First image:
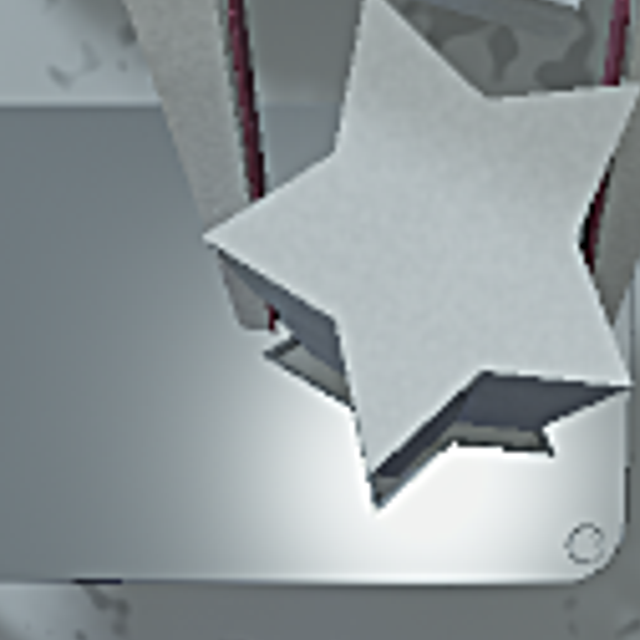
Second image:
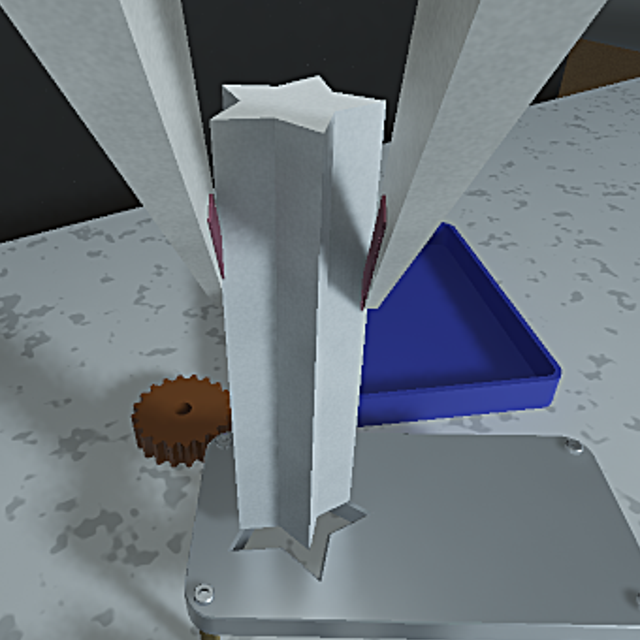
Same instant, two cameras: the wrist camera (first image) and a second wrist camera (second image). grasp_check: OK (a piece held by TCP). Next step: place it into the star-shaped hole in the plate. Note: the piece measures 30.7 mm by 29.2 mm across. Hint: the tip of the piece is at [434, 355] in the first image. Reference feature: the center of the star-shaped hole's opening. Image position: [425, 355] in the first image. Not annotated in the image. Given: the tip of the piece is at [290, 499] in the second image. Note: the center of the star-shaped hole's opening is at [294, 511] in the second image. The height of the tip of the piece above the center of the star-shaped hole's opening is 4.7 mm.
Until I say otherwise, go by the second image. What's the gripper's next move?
It's lined up and straight, so slide it straight in.
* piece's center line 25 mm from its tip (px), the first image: [435, 339]
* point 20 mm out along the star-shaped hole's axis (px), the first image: [425, 343]
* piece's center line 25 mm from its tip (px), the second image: [290, 436]
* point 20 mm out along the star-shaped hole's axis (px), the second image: [295, 463]
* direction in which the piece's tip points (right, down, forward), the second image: [0.00, 0.81, 0.58]
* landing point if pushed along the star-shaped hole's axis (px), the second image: [290, 510]
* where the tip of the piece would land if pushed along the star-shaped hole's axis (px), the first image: [434, 358]

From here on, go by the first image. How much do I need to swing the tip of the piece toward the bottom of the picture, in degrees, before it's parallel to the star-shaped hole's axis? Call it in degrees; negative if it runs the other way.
0
